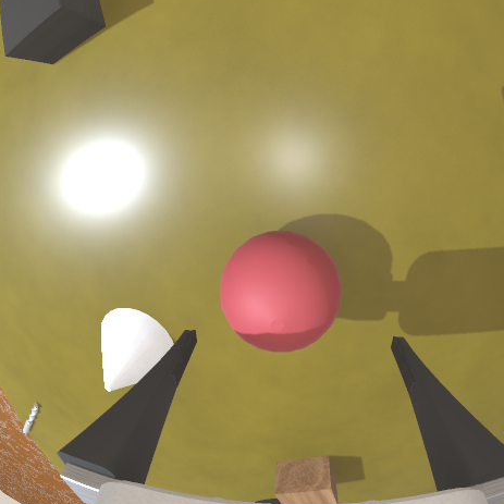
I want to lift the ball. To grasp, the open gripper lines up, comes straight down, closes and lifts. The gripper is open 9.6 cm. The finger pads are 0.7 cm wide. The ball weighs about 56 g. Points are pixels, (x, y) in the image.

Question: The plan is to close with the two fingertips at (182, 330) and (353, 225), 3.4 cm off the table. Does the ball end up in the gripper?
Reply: Yes
